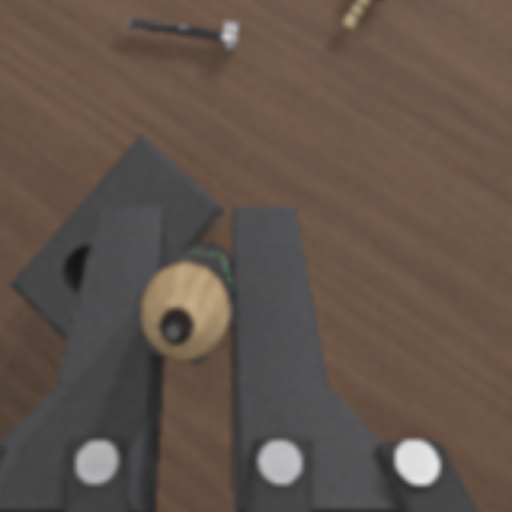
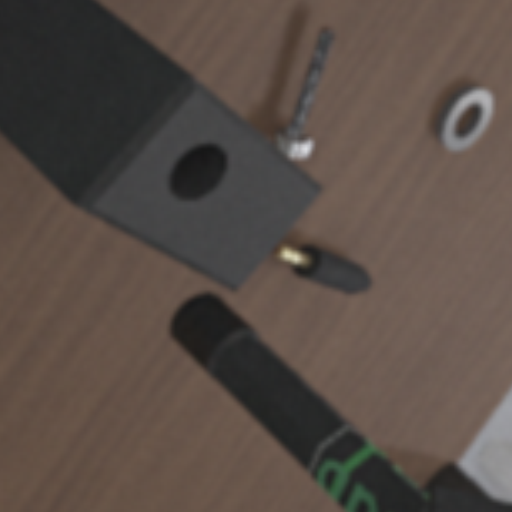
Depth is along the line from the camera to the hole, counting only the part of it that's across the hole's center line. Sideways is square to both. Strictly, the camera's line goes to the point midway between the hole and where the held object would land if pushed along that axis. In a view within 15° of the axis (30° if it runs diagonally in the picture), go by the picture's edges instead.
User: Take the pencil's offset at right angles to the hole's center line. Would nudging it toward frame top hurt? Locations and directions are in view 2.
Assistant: No
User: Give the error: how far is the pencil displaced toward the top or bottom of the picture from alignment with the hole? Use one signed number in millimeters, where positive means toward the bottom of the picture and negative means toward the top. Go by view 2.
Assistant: +18.1 mm
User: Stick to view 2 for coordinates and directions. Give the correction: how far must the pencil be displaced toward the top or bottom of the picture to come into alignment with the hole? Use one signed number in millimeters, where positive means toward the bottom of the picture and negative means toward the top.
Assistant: -18.1 mm
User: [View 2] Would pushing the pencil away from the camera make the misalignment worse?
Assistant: Yes
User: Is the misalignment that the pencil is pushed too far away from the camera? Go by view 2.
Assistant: Yes
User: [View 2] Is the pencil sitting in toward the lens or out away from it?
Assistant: out
